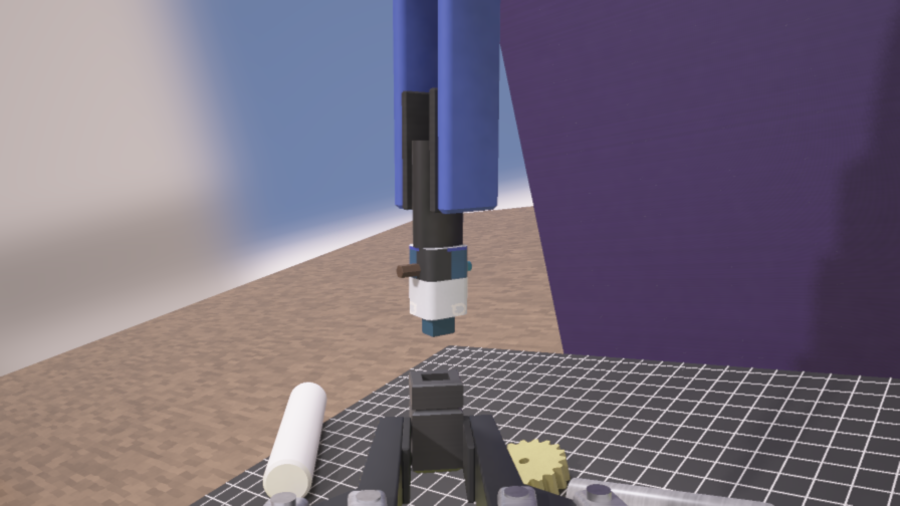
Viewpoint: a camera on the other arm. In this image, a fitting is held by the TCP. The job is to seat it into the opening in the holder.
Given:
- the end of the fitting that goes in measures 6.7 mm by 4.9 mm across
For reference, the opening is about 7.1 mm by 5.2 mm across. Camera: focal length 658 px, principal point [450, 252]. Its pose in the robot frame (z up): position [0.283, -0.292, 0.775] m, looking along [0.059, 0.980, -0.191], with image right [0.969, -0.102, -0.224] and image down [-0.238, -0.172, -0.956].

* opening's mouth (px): [435, 377]
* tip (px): [438, 333]
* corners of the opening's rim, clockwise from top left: [420, 374], [447, 373], [450, 379], [422, 381]
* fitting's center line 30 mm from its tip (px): [438, 215]
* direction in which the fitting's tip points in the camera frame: [0.00, 0.99, 0.15]
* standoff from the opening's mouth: 11 mm
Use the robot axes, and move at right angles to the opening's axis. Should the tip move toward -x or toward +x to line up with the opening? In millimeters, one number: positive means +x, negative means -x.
-1
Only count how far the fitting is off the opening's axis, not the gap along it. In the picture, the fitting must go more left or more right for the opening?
More left
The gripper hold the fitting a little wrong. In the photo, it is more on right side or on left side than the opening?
Right side
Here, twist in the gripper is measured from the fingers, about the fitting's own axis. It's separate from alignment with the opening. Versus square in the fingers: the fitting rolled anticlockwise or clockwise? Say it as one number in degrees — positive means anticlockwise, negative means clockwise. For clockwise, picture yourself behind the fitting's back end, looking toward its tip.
-8
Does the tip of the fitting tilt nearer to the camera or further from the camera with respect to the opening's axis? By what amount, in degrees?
0 degrees
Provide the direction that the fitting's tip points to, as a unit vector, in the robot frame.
[-0.23, -0.02, -0.97]
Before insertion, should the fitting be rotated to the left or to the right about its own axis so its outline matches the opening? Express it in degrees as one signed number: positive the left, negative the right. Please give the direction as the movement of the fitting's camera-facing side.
28
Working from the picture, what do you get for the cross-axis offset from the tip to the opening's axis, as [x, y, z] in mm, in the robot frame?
[-0.8, -0.5, 0.2]
